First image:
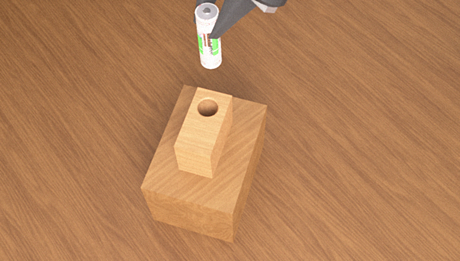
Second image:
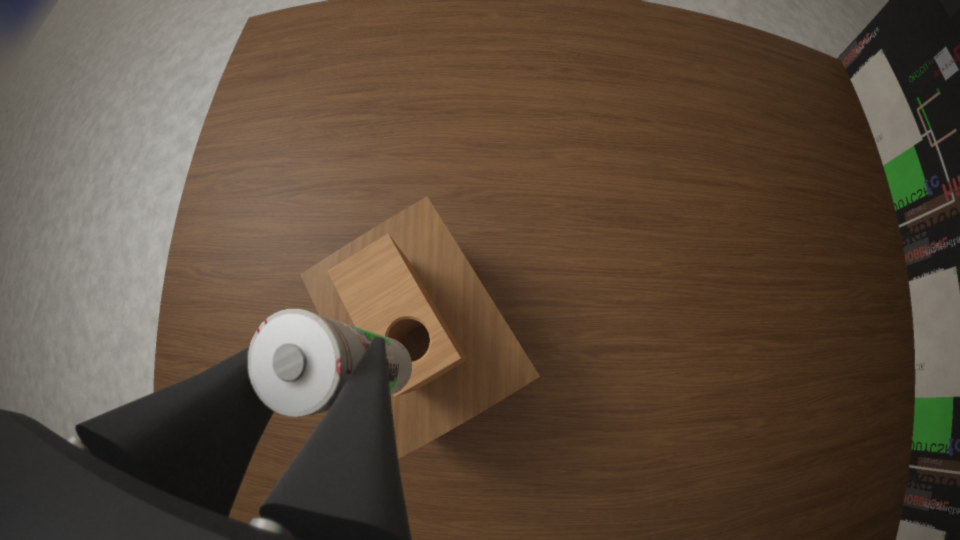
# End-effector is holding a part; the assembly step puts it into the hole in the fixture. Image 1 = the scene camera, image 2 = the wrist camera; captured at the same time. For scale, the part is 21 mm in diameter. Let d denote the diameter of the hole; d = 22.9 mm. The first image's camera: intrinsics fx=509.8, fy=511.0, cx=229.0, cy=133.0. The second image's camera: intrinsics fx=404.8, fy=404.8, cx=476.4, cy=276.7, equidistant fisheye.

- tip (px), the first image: [211, 60]
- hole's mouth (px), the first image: [207, 107]
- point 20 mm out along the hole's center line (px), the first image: [206, 97]
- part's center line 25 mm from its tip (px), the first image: [209, 44]
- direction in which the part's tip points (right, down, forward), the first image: [0.02, 0.49, 0.87]
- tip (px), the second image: [383, 366]
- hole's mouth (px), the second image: [407, 340]
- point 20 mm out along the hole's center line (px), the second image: [399, 337]
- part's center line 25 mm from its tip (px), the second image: [361, 365]
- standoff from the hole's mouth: 66.7 mm
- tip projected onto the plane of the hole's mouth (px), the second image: [417, 366]
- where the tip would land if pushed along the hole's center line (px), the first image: [213, 97]

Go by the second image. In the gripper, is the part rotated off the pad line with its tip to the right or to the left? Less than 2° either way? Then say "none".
none

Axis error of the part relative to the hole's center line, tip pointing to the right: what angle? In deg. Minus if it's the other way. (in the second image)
0

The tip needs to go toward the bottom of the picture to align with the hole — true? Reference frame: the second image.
no

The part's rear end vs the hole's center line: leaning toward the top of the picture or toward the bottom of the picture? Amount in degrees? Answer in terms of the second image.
0°

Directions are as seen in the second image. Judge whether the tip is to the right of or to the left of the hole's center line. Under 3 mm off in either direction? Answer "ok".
right

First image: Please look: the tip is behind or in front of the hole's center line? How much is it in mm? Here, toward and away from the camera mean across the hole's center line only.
12.4 mm behind

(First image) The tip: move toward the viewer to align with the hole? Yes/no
yes

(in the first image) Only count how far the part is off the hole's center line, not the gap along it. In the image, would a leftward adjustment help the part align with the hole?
Yes
